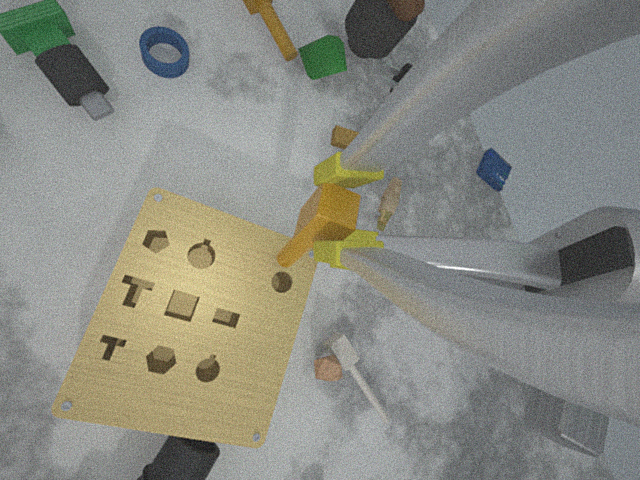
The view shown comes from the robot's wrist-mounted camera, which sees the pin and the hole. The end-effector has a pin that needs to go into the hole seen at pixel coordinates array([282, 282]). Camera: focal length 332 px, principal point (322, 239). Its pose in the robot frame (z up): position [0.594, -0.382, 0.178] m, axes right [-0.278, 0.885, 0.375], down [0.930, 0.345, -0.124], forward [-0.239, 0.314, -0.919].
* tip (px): (285, 258)
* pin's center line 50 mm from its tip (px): (320, 224)
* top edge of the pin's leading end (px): (283, 249)
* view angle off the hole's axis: 15°
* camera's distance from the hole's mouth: 19.7 cm
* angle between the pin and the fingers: 21°
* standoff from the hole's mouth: 8 mm
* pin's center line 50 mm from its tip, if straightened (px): (317, 250)
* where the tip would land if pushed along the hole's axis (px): (281, 259)

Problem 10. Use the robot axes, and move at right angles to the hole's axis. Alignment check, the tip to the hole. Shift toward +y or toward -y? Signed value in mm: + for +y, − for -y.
4

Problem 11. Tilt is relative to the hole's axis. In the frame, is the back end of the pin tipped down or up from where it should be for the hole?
up

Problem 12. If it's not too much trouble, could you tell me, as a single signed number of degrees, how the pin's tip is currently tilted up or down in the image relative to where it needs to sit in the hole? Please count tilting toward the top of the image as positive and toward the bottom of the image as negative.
-13°

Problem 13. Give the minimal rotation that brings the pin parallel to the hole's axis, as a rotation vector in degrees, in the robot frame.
[-2, 14, 0]

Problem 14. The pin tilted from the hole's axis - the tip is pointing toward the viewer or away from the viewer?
toward

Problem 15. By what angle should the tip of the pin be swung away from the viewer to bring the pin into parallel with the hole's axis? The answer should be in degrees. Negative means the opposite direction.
4

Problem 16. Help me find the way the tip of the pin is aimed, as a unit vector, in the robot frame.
[0.24, 0.03, -0.97]

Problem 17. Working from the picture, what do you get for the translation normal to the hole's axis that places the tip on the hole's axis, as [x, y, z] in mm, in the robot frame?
[12.6, 4.2, 0.0]

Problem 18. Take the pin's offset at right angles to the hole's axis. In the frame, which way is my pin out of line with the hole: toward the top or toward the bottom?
top

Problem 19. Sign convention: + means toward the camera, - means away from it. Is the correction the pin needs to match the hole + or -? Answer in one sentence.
The correction is +.
